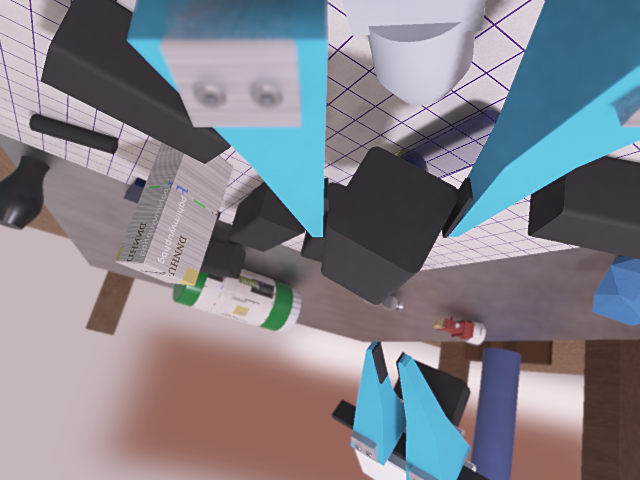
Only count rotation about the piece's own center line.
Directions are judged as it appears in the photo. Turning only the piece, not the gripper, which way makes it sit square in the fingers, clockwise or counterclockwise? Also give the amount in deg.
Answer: 30° counterclockwise
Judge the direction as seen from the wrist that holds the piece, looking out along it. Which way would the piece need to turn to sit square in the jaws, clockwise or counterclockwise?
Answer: Counterclockwise
